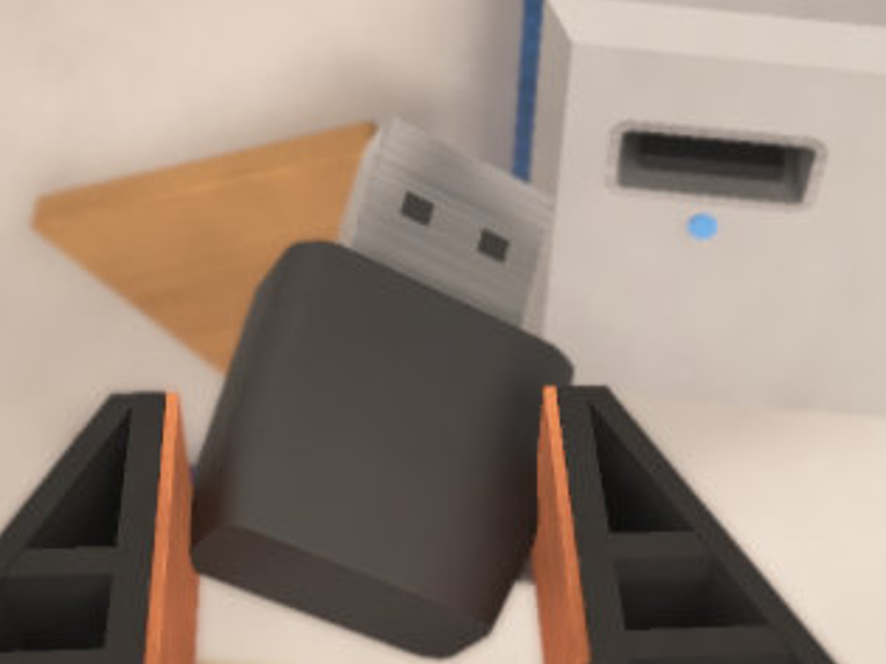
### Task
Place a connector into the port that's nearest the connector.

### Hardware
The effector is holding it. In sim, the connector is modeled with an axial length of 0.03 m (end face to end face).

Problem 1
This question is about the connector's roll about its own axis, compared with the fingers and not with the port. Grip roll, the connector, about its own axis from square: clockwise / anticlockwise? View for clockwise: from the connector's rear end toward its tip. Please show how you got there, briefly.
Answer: Across its tip, its midline runs from (377, 130) to (542, 212)
Square in the fingers, that would run from (370, 151) to (552, 193)
So it's rolled about 23° clockwise
Answer: Clockwise

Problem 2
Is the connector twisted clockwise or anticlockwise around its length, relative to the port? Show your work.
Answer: Across its tip, its midline runs from (377, 130) to (542, 212)
Matched to the port, that would run from (370, 153) to (552, 191)
So it's rolled about 25° clockwise
Answer: Clockwise

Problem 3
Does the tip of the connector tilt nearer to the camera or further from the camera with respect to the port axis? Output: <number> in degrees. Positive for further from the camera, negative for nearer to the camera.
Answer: -7

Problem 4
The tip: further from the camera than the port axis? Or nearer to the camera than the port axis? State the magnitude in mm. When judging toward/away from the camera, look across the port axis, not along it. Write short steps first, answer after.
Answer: Tip at (461, 172), port at (714, 167)
Gap along the axis ≈ 2.8 mm
Pushed straight in, it lands at (465, 141)
Its miss has a component of 9.8 px nearer to the camera
Scale that way ≈ 11.19 px/mm
Offset = 9.8 / 11.19 = 0.9 mm
Answer: Nearer, 0.9 mm

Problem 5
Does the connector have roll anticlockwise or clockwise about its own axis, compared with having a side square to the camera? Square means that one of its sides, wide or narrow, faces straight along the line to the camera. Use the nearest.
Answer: Clockwise

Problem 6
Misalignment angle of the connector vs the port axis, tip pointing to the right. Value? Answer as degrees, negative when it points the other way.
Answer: 8

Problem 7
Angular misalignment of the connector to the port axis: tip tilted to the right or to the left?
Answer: Right

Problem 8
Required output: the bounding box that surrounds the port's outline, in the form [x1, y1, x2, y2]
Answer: [614, 128, 817, 204]

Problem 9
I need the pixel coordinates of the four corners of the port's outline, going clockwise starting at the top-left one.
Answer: (622, 128), (817, 147), (802, 204), (614, 186)

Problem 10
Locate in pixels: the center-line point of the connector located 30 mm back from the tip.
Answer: (341, 590)

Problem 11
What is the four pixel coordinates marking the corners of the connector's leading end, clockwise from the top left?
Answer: (390, 112), (558, 196), (527, 228), (364, 147)

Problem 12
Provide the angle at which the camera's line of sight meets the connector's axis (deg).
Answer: 54 deg

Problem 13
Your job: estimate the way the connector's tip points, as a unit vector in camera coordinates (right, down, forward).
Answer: [0.19, -0.88, 0.44]

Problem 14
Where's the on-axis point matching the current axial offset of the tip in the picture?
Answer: (714, 198)
